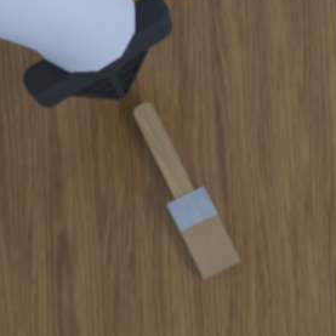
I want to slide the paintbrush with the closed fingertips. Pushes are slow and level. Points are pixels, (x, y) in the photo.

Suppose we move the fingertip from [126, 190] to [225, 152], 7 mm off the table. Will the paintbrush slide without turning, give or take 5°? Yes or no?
No
